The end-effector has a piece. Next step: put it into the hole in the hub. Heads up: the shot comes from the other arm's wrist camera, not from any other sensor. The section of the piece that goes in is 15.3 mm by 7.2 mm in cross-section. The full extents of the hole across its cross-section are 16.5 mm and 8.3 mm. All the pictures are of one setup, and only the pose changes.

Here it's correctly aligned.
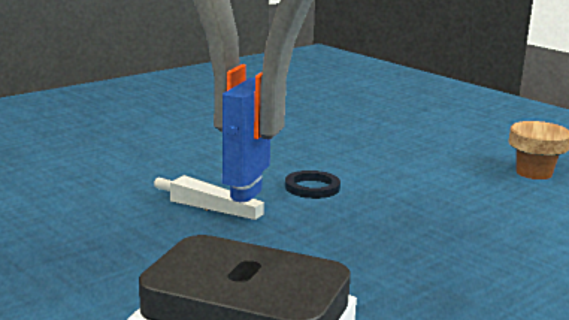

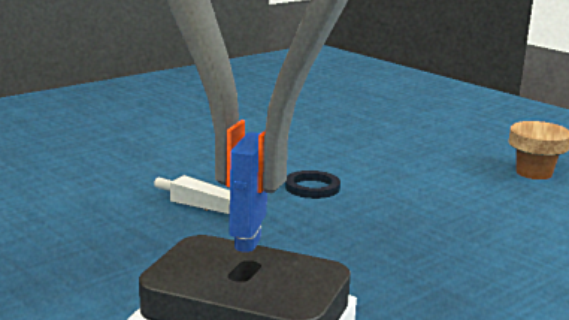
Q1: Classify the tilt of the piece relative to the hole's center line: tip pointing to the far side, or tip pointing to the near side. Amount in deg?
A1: 1.2 degrees to the near side
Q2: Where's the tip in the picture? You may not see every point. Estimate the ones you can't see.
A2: (247, 243)
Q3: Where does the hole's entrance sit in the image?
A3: (244, 271)

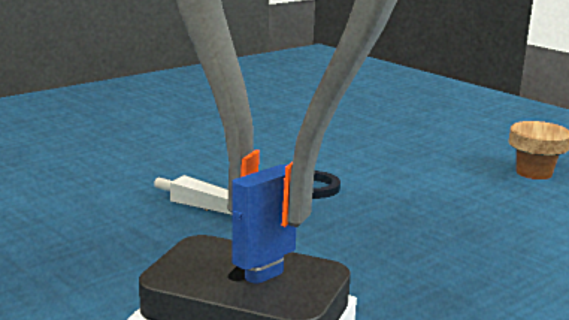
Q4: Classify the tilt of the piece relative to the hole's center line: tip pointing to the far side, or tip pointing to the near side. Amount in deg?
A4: 0.1 degrees to the far side
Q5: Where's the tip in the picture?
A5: (264, 274)
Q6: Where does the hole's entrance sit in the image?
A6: (244, 271)

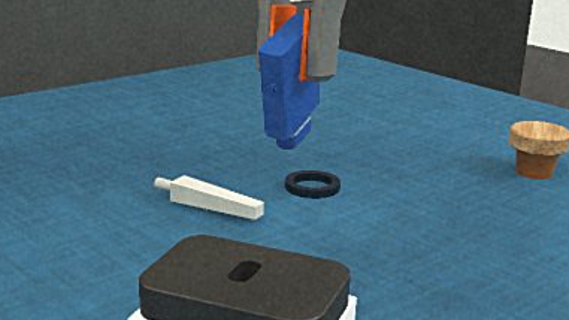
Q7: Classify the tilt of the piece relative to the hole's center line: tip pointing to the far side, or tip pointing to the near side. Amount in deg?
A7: 17.9 degrees to the far side
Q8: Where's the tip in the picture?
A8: (293, 136)
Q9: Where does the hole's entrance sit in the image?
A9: (244, 271)

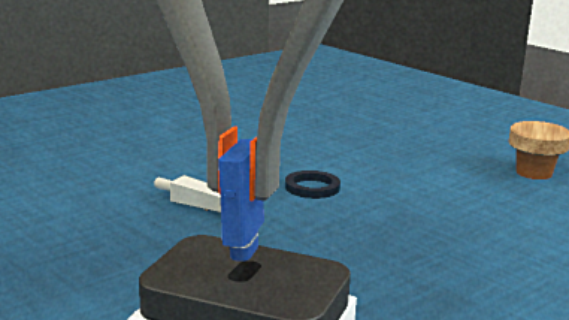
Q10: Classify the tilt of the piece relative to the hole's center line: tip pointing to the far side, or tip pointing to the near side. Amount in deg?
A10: 1.4 degrees to the near side
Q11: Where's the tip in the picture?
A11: (244, 252)
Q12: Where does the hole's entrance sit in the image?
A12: (244, 271)

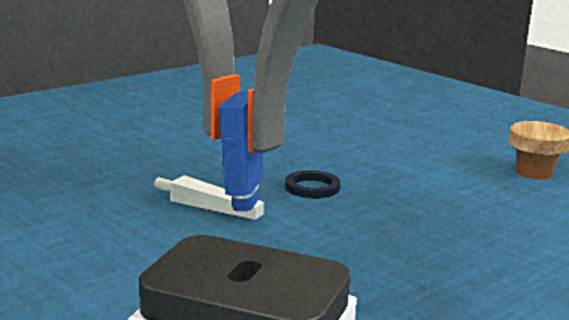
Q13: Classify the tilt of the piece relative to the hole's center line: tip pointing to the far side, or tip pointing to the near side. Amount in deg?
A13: 2.7 degrees to the near side
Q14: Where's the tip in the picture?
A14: (246, 204)
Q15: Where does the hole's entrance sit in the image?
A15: (244, 271)

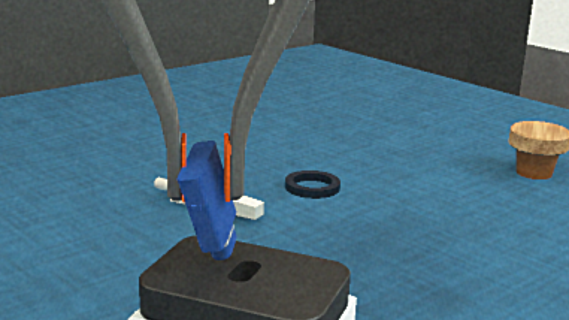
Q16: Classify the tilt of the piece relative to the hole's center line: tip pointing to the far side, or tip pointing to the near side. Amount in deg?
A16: 9.7 degrees to the far side
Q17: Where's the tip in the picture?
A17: (224, 247)
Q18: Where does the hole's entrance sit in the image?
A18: (244, 271)

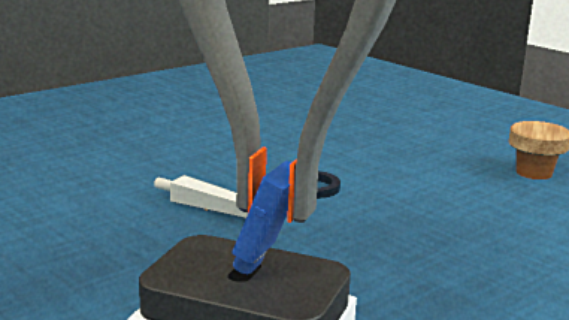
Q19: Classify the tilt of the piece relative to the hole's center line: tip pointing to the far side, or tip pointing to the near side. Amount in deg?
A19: 3.8 degrees to the far side
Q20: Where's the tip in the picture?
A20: (246, 263)
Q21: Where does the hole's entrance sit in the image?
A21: (244, 271)
